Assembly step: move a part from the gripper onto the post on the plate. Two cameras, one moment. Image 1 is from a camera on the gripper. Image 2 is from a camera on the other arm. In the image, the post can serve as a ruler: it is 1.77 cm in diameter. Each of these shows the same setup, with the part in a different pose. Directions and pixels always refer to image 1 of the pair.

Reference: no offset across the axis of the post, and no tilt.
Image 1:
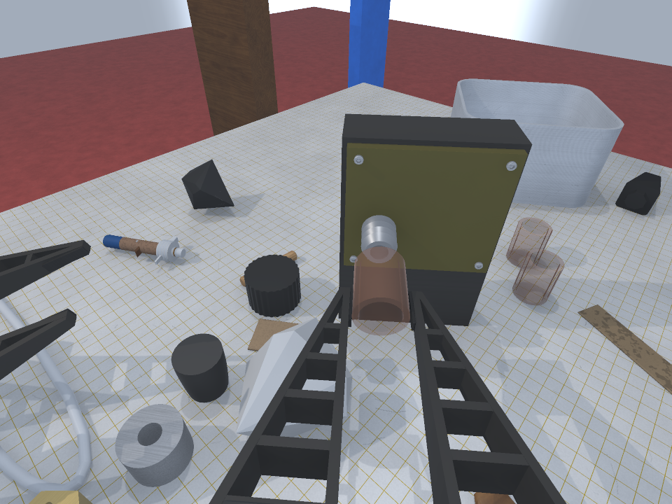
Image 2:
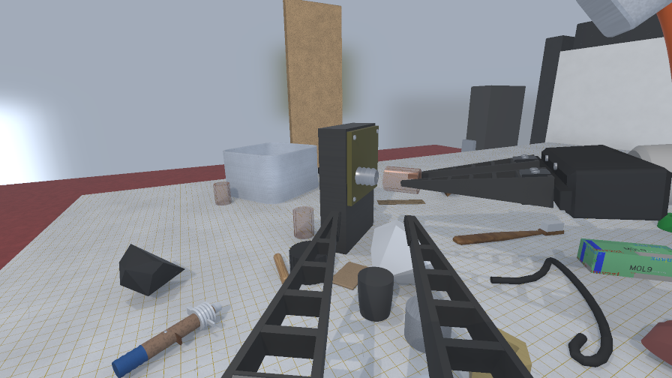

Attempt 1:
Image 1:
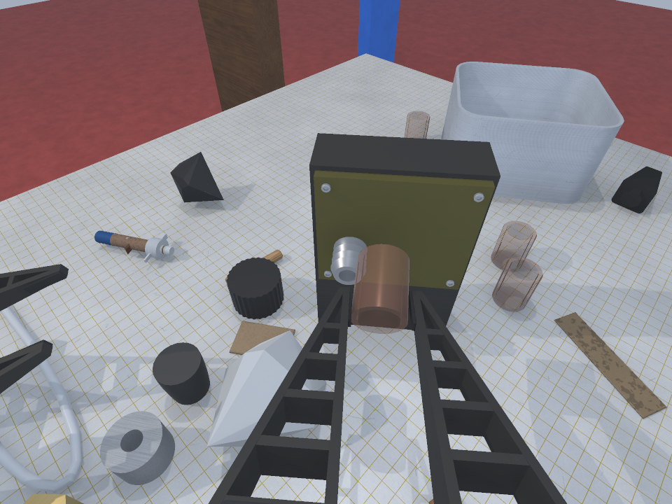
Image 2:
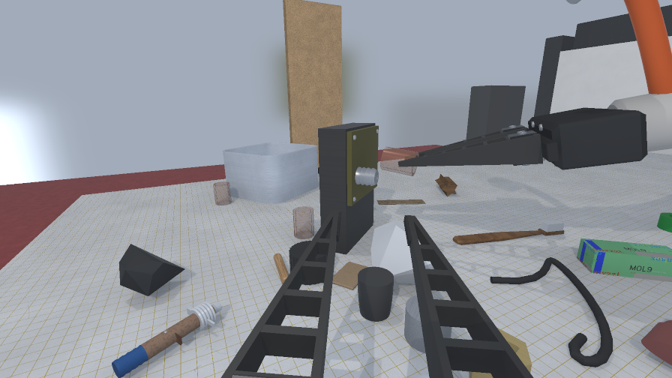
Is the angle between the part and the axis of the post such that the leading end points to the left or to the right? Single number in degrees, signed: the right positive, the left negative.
2.0

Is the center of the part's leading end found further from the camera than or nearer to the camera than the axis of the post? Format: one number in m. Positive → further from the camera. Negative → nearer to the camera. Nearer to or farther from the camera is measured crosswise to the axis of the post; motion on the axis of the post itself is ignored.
-0.0159

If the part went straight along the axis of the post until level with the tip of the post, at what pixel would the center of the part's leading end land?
(383, 255)

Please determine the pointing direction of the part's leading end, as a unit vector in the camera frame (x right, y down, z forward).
[0.13, -0.79, 0.60]

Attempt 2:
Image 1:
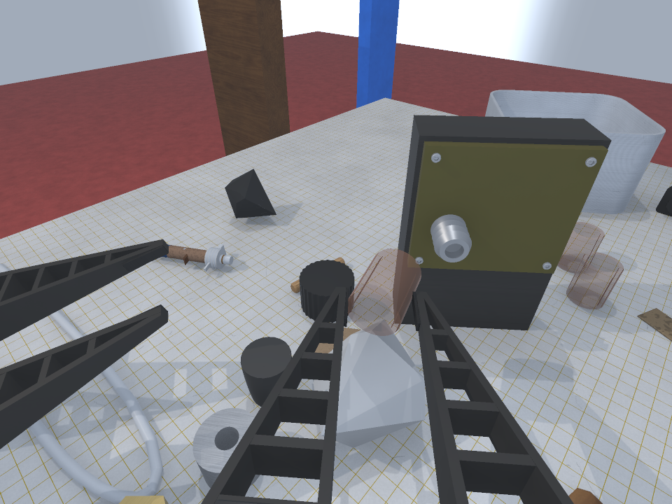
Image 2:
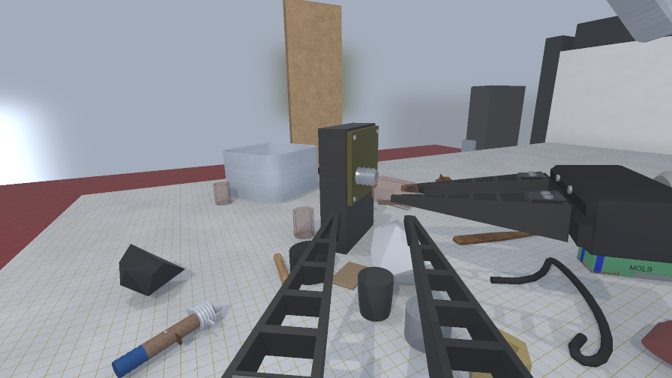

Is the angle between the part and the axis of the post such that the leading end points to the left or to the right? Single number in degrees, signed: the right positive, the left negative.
20.1

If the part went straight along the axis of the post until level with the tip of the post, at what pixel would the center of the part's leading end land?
(395, 253)

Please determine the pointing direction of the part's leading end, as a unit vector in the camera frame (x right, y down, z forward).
[0.42, -0.55, 0.72]

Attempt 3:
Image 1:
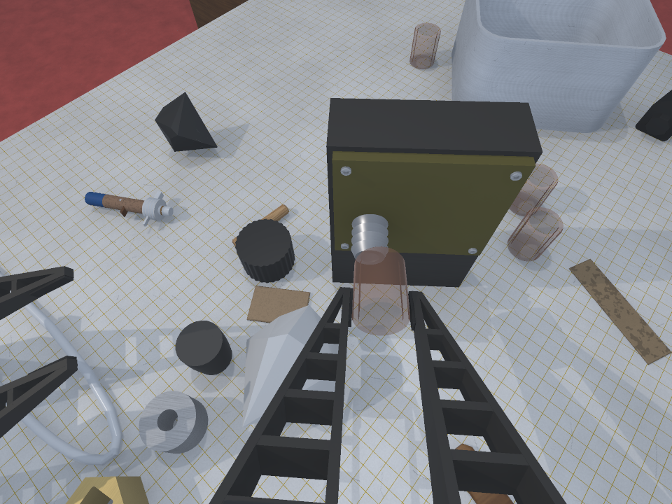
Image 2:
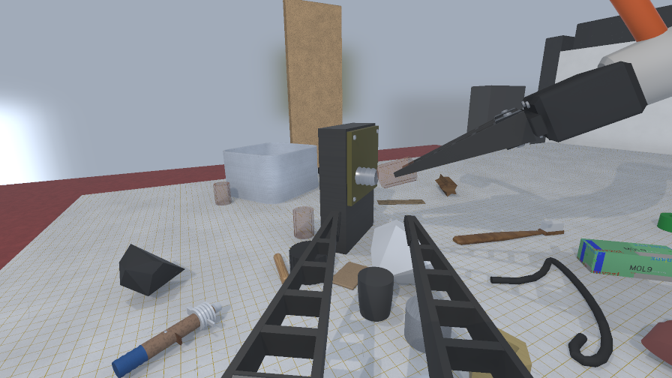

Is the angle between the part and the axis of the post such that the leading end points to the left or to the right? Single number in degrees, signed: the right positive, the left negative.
-0.4

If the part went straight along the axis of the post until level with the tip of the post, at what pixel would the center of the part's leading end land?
(379, 258)

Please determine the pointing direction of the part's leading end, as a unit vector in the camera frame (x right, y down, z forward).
[0.07, -0.64, 0.76]
